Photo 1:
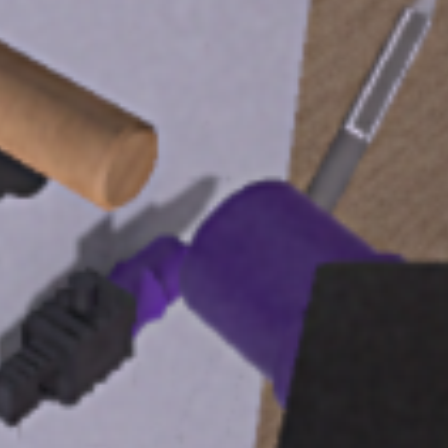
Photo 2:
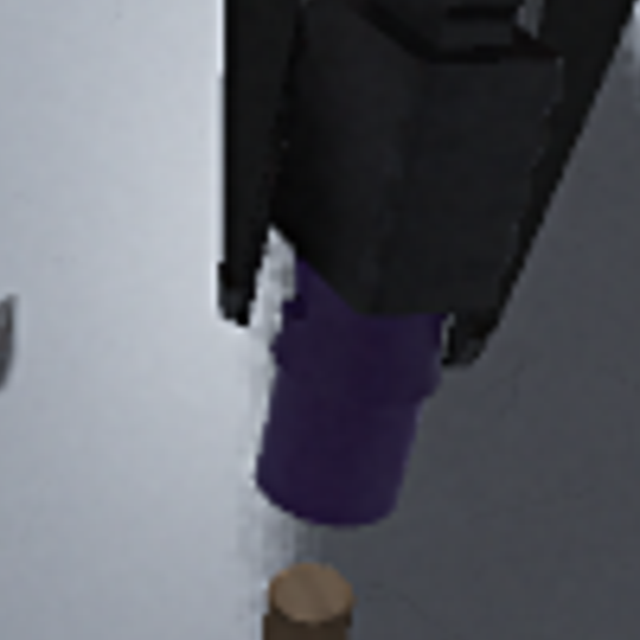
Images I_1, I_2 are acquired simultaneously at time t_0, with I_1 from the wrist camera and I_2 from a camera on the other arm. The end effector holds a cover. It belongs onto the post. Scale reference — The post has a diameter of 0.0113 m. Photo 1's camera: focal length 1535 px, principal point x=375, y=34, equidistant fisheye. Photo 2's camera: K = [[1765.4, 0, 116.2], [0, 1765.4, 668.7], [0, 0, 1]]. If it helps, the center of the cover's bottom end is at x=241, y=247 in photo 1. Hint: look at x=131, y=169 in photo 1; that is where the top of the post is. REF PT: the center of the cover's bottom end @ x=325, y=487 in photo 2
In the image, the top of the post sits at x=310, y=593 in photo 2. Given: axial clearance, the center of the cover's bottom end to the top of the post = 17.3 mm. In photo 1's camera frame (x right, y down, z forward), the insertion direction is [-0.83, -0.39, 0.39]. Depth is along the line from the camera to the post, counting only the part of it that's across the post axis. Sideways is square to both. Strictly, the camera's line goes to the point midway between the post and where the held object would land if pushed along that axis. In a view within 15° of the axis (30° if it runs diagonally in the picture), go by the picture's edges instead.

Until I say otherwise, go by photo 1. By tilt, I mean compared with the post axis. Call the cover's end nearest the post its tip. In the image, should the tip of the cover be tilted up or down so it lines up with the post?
down
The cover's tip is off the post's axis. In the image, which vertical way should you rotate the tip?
Down
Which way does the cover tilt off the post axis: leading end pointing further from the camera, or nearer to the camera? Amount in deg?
12° further
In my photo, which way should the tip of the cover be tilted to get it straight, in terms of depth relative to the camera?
Toward the camera
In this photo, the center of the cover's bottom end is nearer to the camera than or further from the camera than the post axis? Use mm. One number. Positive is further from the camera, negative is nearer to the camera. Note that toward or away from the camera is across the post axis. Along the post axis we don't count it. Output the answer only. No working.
-1.2
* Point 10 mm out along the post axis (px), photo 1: x=200, y=207
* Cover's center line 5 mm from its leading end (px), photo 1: x=271, y=272
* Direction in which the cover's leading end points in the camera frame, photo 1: [-0.67, -0.44, 0.59]
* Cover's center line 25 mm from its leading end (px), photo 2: x=370, y=299
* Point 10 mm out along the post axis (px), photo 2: x=317, y=540
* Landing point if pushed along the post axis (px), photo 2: x=313, y=581
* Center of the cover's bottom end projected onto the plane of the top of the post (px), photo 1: x=120, y=178
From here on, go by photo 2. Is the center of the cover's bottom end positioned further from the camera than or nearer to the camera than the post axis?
Further
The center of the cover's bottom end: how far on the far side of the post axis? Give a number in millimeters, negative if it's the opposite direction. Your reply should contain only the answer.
2.0
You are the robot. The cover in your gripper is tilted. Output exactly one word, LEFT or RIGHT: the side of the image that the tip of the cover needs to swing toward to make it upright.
RIGHT
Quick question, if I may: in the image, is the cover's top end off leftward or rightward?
It is off 5° rightward.
